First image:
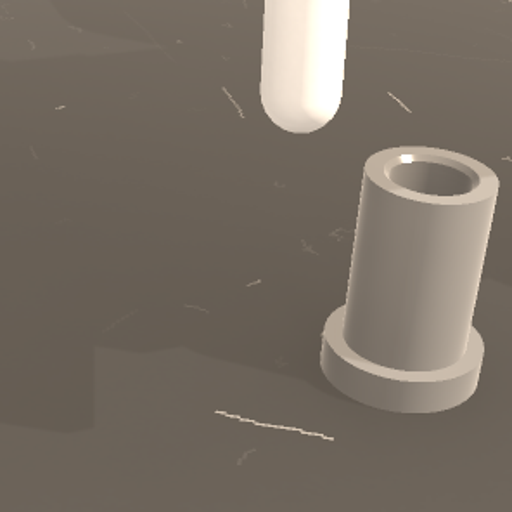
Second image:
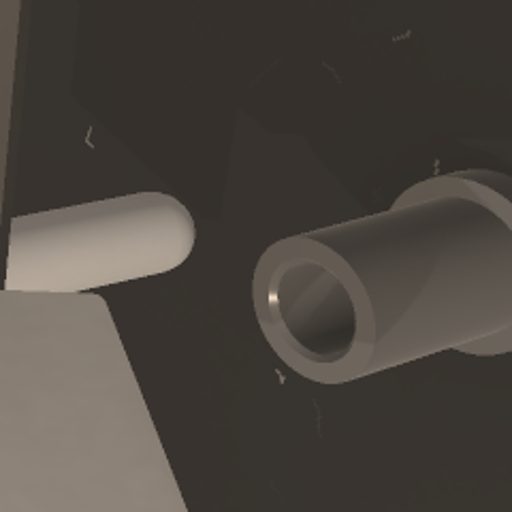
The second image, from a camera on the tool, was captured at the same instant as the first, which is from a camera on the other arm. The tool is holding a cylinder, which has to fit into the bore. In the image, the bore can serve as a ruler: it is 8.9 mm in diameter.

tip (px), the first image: (298, 129)
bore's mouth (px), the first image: (431, 174)
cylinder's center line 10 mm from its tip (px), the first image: (305, 32)
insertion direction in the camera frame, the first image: [-0.09, 0.82, 0.57]
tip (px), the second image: (183, 225)
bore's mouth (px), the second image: (310, 310)
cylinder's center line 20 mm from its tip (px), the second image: (15, 260)
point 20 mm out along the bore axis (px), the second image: (139, 360)
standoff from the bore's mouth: 0.30 cm
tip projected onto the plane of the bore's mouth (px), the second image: (206, 219)
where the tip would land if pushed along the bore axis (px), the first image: (295, 156)
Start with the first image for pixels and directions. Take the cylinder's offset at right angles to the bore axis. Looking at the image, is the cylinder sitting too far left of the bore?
Yes
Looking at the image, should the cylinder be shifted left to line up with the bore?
No
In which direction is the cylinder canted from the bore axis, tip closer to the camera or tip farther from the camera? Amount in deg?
closer, 1°
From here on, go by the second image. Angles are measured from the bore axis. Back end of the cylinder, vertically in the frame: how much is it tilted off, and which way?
2°, up
